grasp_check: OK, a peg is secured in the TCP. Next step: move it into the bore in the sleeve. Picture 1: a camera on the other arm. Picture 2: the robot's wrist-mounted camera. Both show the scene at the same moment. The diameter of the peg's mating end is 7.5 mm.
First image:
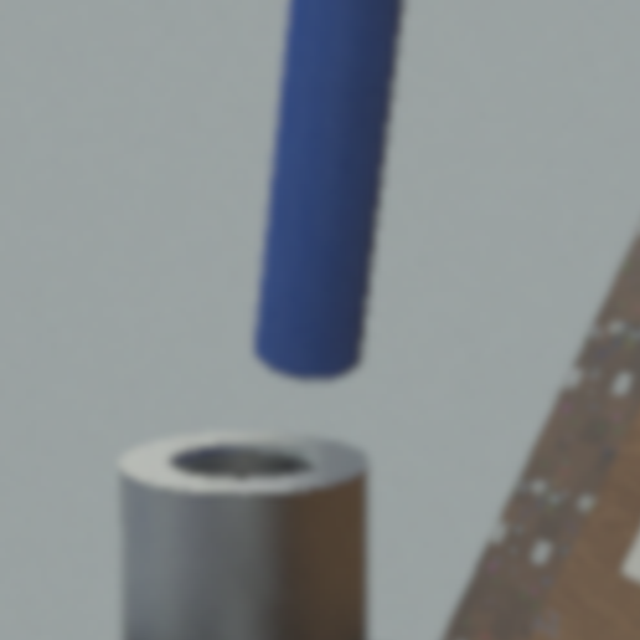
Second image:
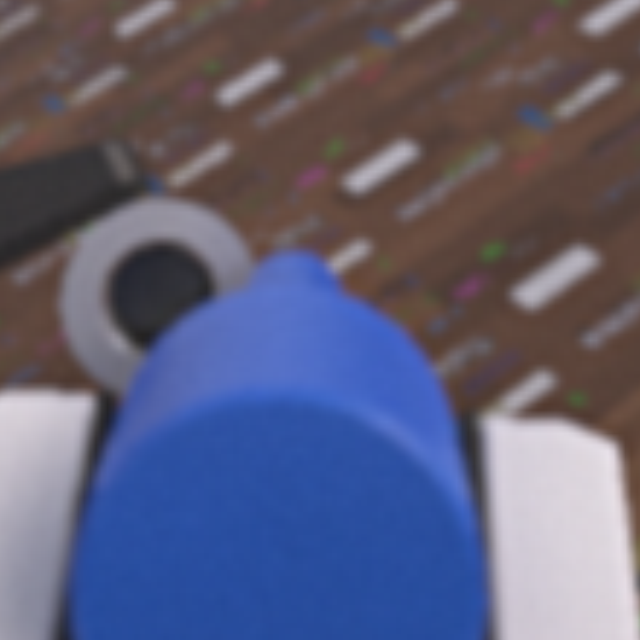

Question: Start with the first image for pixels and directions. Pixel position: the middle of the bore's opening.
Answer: x=244, y=460
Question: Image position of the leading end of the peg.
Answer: x=306, y=365
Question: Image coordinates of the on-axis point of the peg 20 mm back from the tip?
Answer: x=338, y=77
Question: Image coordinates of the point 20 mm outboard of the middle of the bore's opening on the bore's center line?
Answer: x=242, y=146
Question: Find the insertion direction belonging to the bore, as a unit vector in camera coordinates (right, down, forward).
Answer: [0.00, 0.99, 0.13]
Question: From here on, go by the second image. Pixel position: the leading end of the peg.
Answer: x=293, y=297
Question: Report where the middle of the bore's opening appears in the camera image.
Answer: x=161, y=300
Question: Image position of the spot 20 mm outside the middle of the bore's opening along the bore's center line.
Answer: x=166, y=316
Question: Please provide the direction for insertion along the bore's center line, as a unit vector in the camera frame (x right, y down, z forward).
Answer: [-0.08, 0.14, 0.99]
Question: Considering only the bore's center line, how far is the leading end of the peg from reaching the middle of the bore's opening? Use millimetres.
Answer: 4.2 mm
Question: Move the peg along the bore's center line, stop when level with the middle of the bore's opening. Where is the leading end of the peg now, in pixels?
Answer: x=289, y=294
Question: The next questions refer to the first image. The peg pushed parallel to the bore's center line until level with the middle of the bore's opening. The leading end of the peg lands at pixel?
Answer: x=306, y=426
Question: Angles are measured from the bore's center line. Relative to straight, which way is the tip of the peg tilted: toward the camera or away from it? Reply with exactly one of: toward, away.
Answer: away
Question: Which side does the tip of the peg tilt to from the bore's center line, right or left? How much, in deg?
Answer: Left, 6.0°
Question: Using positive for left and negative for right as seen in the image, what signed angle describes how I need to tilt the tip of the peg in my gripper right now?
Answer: -6.0°
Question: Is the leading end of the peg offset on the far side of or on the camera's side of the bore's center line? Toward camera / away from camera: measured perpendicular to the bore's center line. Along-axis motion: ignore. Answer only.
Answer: Far side
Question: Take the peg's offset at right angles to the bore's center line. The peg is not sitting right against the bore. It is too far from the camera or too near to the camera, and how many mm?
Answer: Too far from the camera, by 9.4 mm.
